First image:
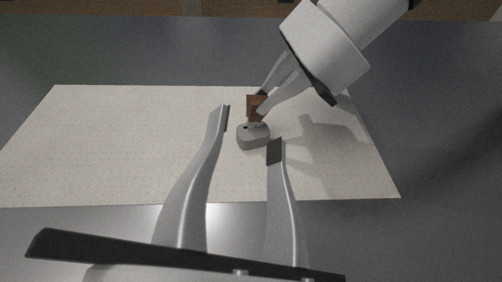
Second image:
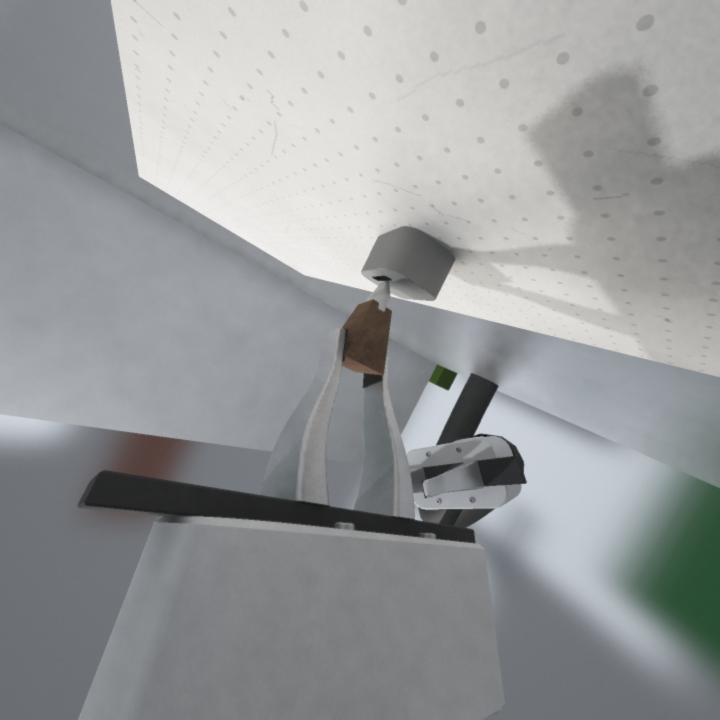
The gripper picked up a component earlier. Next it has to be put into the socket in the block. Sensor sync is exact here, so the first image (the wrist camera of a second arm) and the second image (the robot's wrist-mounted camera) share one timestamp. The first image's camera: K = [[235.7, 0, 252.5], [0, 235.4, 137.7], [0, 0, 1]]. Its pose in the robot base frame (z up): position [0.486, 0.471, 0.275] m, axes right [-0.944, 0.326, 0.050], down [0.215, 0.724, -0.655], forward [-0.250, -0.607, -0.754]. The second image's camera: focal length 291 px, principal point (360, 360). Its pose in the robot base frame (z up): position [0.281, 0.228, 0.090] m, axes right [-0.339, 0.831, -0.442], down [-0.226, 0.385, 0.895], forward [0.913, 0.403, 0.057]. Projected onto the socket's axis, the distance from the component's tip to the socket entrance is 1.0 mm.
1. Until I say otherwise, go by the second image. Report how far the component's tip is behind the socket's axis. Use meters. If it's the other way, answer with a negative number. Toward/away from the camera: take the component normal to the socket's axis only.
+0.0013
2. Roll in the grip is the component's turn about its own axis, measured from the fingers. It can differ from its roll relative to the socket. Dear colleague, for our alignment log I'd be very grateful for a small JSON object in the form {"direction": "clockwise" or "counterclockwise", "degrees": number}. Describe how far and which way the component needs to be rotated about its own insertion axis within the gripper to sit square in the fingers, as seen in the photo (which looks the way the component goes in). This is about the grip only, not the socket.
{"direction": "clockwise", "degrees": 10}
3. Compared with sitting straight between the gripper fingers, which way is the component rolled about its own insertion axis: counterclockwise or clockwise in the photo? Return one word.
counterclockwise
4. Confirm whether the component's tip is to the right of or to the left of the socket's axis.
Right
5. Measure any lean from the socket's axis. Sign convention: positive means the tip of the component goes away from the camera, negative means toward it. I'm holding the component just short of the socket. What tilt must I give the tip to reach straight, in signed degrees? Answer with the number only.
-14
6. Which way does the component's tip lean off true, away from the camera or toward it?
Away
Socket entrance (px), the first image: (249, 126)
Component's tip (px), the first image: (250, 127)
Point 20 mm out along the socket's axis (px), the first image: (250, 115)
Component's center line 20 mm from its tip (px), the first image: (254, 115)
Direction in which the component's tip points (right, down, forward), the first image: [-0.27, 0.71, 0.65]
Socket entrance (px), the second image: (381, 278)
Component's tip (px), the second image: (384, 283)
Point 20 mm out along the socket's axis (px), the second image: (362, 316)
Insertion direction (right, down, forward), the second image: [0.44, -0.90, -0.06]
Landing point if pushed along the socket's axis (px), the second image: (385, 281)
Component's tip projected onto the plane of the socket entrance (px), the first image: (250, 127)
